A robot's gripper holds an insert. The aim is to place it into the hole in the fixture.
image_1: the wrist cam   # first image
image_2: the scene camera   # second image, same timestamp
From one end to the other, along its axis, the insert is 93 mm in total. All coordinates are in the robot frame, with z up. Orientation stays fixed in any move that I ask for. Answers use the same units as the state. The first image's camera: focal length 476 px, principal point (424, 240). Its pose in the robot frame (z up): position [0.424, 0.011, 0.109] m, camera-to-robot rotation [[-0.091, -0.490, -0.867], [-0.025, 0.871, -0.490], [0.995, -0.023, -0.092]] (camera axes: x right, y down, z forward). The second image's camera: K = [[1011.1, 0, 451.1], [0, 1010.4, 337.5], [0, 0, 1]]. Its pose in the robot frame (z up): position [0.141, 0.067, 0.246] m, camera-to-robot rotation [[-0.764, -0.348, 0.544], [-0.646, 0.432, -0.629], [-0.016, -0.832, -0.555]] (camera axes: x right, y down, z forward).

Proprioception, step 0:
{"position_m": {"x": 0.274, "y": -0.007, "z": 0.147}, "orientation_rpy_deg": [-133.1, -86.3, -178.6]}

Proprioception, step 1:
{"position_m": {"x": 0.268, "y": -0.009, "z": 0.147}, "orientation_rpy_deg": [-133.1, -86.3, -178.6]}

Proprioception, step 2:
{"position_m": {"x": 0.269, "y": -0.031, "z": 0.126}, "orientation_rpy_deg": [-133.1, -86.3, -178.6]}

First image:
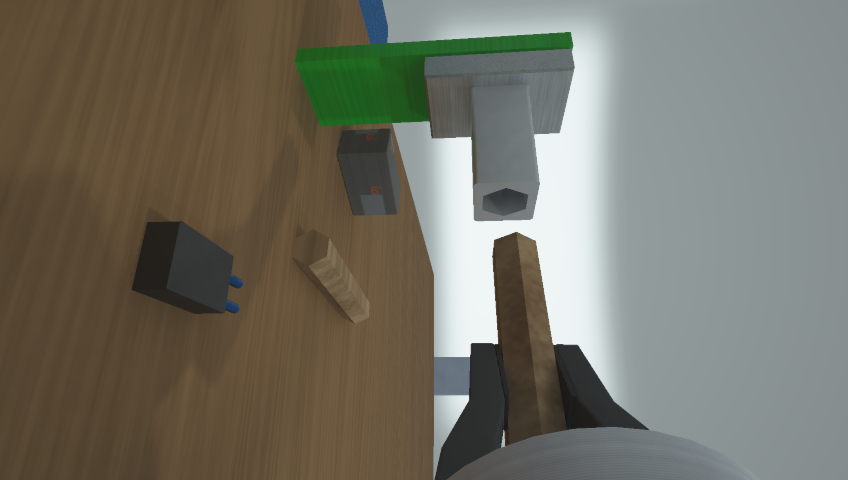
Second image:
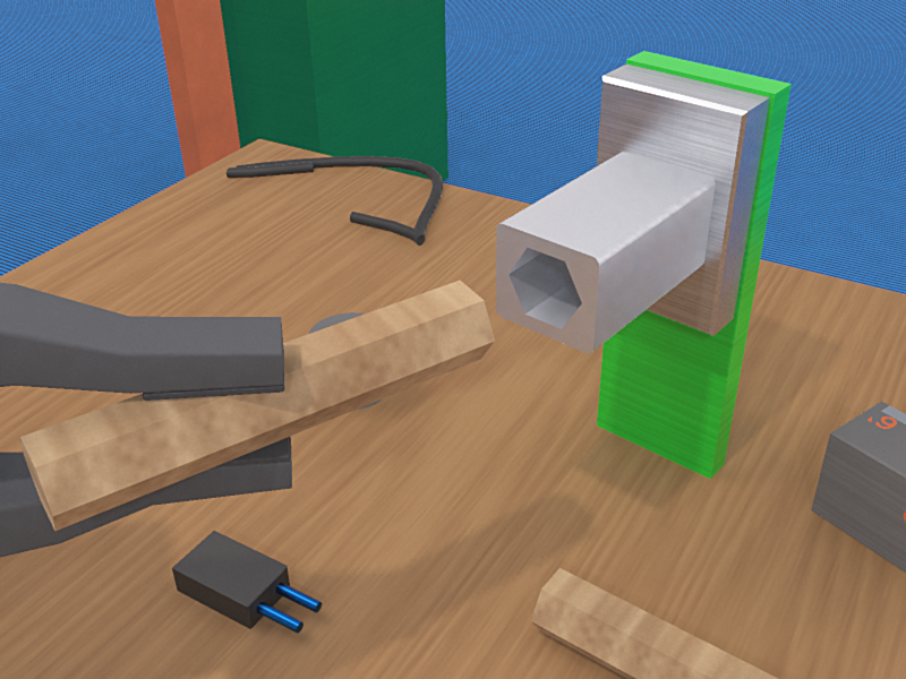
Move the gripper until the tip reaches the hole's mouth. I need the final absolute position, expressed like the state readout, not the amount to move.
{"x": 0.266, "y": -0.054, "z": 0.124}
